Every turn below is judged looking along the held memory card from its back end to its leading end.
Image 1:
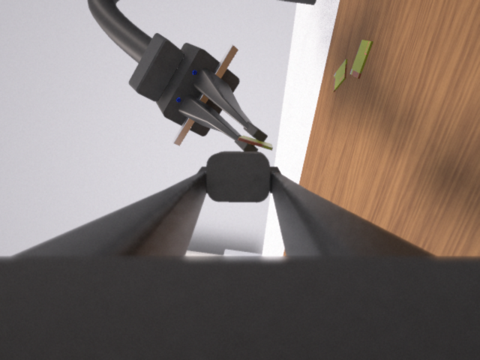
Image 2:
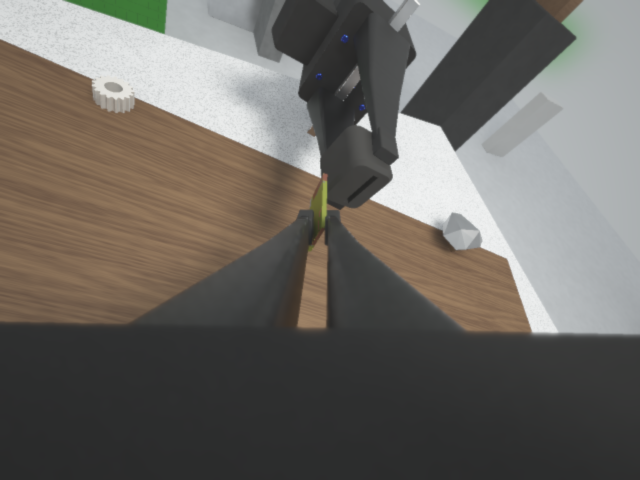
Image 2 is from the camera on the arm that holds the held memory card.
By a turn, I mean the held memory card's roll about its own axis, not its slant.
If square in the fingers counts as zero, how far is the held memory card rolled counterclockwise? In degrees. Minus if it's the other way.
-18
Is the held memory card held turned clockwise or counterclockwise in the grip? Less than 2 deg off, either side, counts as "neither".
Clockwise
